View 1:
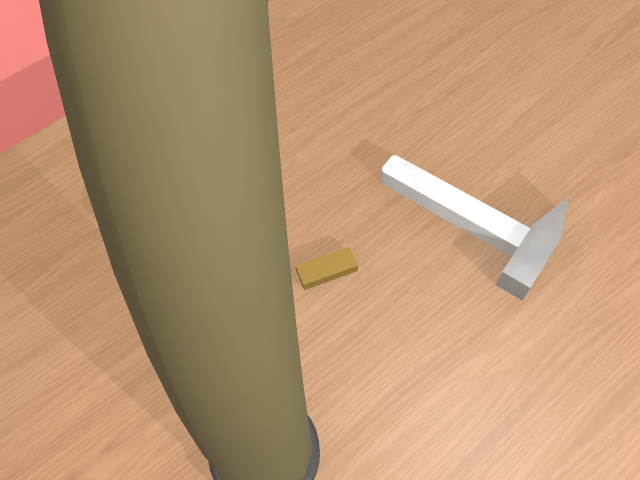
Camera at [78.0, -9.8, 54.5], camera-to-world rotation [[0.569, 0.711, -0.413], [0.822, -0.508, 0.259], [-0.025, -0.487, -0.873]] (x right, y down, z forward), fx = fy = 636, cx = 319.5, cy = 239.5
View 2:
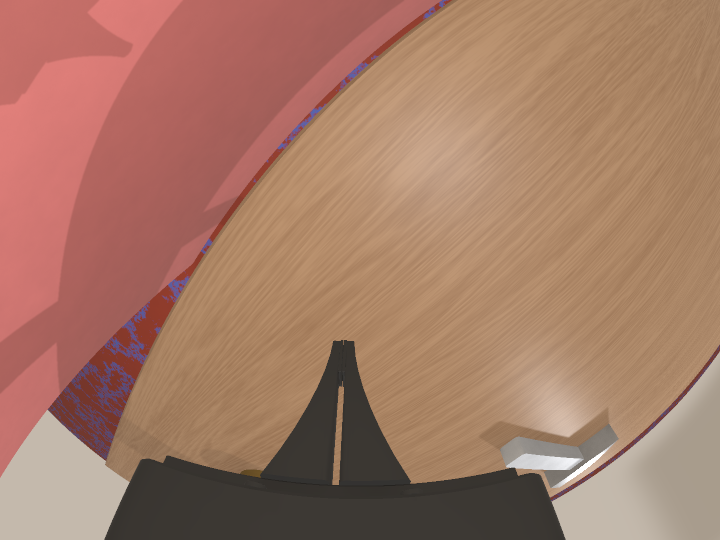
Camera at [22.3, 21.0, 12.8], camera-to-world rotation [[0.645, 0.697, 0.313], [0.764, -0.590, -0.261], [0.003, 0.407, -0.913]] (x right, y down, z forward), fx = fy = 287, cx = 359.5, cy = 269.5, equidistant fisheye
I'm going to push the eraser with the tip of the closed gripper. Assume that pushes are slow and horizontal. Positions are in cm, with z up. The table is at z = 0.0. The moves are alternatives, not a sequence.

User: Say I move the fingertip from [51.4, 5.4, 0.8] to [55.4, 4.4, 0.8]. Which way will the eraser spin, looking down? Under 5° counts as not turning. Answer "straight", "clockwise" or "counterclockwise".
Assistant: counterclockwise

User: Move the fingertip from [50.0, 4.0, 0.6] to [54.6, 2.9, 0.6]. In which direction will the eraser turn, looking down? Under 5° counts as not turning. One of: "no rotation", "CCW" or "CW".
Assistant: CCW

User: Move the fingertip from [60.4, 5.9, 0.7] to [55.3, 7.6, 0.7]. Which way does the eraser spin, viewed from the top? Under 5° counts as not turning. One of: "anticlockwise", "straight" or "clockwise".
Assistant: anticlockwise

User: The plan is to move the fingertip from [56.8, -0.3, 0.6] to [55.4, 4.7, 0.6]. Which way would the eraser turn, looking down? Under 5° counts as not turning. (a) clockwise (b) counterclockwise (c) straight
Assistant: a

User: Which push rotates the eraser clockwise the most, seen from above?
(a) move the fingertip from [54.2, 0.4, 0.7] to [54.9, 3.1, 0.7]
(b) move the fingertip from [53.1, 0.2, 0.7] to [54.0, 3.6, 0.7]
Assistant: (b)

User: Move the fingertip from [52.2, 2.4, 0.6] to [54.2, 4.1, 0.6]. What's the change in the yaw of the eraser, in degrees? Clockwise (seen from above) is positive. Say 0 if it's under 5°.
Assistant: -13
